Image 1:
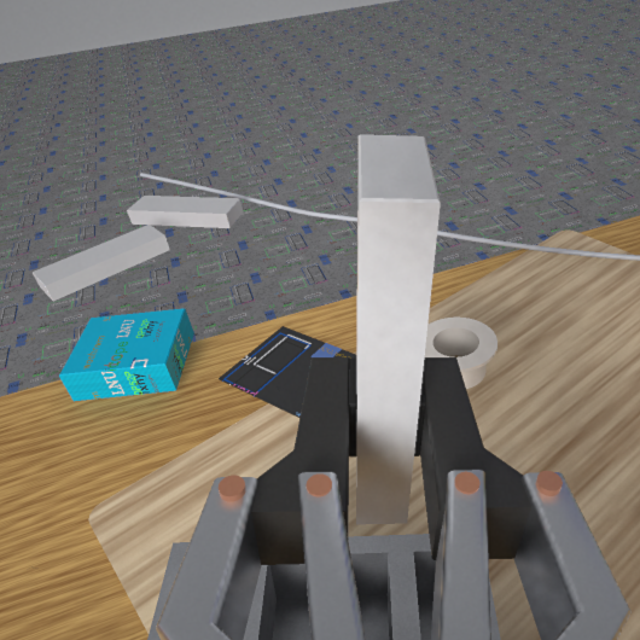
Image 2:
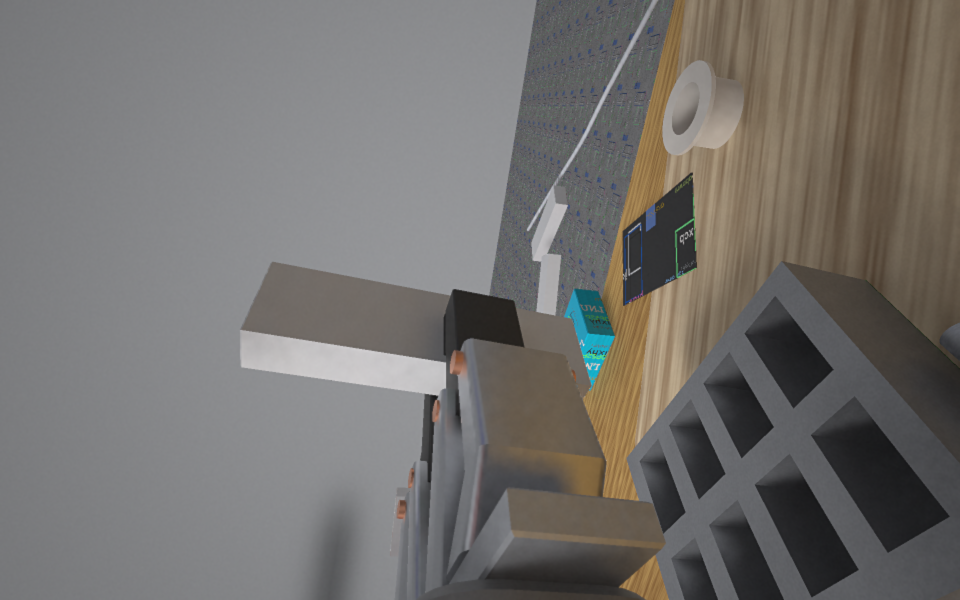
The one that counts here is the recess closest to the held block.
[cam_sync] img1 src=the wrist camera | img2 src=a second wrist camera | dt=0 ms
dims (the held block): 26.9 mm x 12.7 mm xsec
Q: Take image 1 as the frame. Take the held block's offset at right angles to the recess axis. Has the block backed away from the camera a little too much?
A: Yes
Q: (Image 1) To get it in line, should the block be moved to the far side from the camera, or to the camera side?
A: To the camera side, 1 mm.
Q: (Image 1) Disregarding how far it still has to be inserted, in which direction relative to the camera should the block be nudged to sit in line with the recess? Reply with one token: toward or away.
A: toward
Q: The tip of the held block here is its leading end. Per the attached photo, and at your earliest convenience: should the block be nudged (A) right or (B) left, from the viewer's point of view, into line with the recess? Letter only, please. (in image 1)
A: B
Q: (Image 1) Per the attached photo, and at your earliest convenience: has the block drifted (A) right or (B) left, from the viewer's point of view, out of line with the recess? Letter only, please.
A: A
